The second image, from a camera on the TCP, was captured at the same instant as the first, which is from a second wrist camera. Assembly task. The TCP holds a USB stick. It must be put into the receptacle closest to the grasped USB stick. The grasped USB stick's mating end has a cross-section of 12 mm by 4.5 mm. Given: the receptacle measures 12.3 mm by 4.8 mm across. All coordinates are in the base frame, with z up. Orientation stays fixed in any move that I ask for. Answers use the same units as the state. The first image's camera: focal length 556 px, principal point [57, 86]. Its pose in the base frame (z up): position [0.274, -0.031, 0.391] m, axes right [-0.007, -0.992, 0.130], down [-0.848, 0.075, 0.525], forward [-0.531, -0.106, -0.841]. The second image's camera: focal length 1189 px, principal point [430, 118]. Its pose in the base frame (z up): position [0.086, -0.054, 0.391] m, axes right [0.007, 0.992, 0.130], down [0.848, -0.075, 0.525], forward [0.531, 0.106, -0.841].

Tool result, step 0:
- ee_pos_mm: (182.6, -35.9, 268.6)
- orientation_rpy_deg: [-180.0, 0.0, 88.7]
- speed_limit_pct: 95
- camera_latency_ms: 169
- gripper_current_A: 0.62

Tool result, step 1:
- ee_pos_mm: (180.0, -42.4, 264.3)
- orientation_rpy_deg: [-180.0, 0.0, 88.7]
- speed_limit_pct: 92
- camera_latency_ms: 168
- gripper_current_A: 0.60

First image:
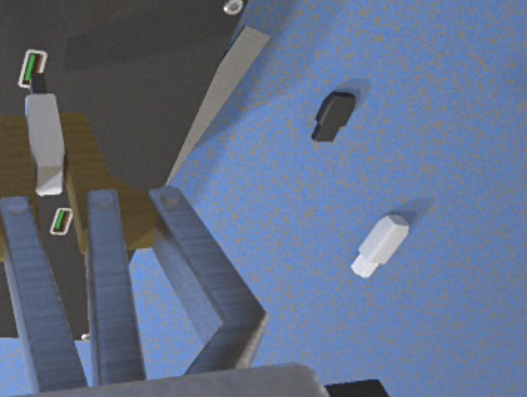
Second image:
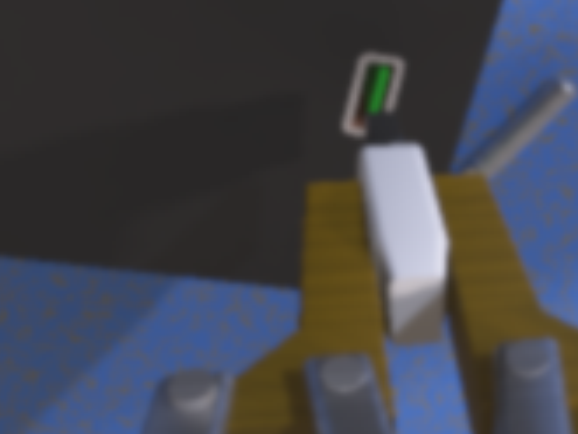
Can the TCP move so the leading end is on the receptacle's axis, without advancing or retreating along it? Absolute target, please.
(179.3, -42.3, 264.3)
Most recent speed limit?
92%
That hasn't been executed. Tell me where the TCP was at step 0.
(182.6, -35.9, 268.6)
